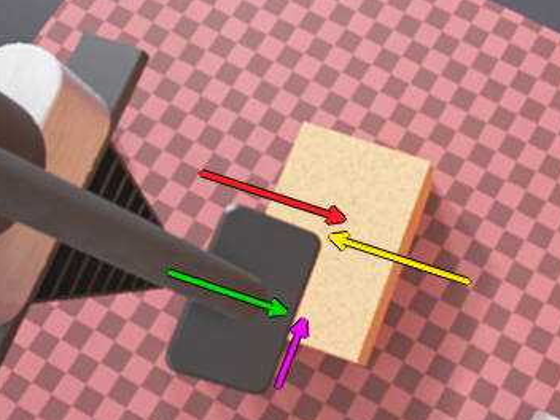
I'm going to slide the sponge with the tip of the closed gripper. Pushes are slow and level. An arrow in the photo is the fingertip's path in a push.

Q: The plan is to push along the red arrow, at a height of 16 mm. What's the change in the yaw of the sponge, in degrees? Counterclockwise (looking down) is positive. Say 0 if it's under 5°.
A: -15

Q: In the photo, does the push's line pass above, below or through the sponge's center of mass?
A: Above it

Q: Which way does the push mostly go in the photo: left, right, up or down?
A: right

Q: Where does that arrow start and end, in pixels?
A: From [202, 173] to [342, 218]
